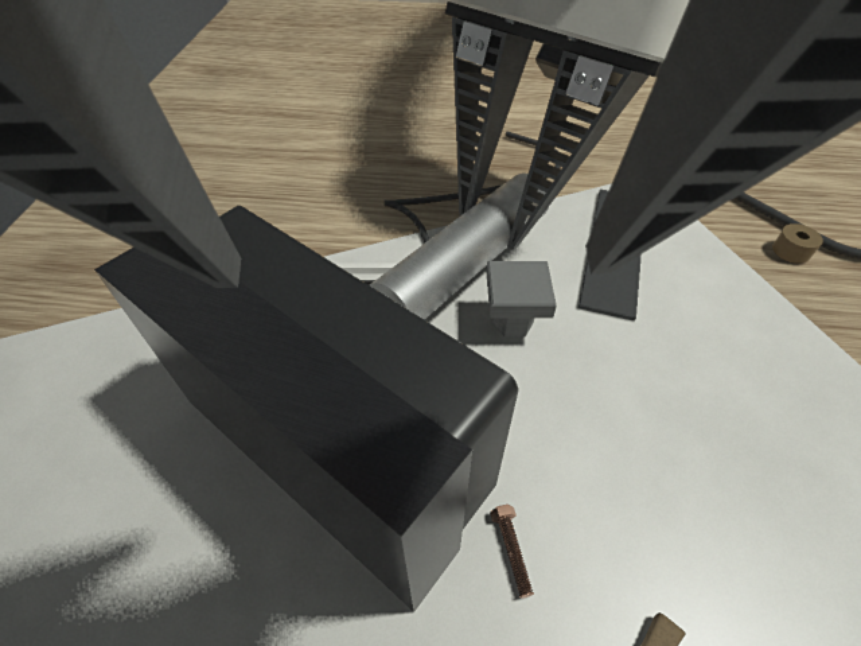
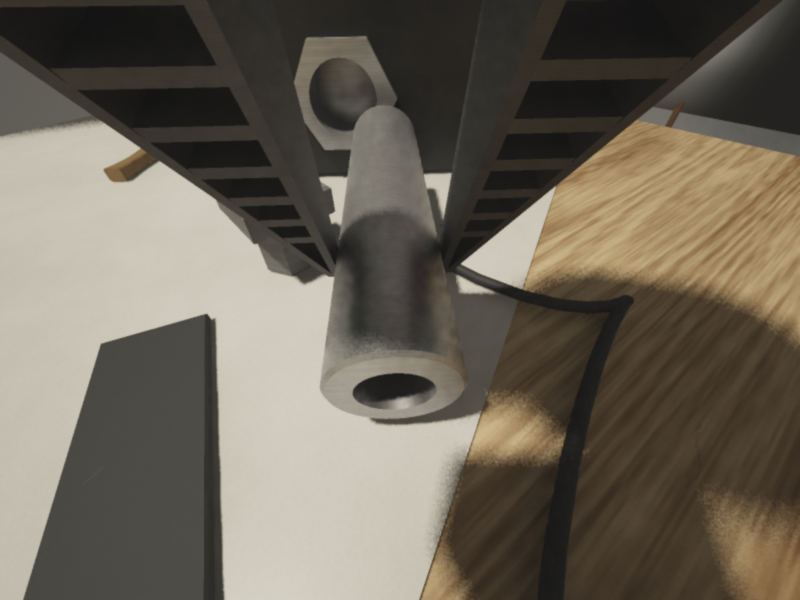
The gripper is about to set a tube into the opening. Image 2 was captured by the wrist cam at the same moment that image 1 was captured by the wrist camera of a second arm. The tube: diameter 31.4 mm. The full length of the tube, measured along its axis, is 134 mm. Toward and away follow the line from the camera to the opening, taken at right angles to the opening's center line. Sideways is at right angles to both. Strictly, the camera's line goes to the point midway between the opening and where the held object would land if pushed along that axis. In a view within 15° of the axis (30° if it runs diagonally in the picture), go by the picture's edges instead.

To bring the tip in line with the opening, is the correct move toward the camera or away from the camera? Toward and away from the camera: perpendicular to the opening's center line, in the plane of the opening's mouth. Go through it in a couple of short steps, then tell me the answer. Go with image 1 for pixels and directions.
Image 1: tip at [388, 309], opening at [383, 345]
Image 2: tip at [384, 140], opening at [343, 100]
Let g be the gap along the axis, d the offset away from image 1's camera, and s the offset downward in image 1
s ≈ -11.2 mm
In image 1 it looks 14.2 mm out along the axis: 0.92 g - 0.4 d - 0.01 s = 14.2
In image 2 it looks 24.4 mm across the axis (right is positive): 0.86 d - 0.51 s = 24.4
Solving: g = 24.8 mm, d = 21.7 mm
Final answer: toward
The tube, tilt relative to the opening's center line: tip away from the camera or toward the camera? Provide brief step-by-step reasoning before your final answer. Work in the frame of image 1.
Tip at [388, 309]
50 mm back along its center line: [449, 260]
If it were straight, that would be at [449, 256]
The difference has a component of 2.6 px away from the camera
At about 1.06 px/mm, that's 2.6 / 1.06 = 2.5 mm
Its rear end leans asin(2.5 / 50) = 3° that way, so its tip points toward the camera
Final answer: toward
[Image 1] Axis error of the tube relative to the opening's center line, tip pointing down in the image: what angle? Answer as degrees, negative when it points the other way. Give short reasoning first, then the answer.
Tip at [388, 309]
50 mm back along its center line: [449, 260]
If it were straight, that would be at [449, 256]
The difference has a component of 2.7 px down in the image
At about 1.81 px/mm, that's 2.7 / 1.81 = 1.5 mm
Its rear end leans asin(1.5 / 50) = 2° that way, so its tip points up in the image
Final answer: -2
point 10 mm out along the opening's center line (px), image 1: [398, 332]
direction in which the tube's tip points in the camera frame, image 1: [-0.63, 0.56, -0.54]
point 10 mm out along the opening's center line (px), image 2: [341, 104]
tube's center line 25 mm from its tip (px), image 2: [385, 162]
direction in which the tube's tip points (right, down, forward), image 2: [-0.05, -0.75, 0.66]
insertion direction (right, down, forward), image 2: [-0.05, -0.71, 0.70]
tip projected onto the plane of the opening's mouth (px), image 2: [383, 125]
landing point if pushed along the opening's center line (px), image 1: [353, 340]
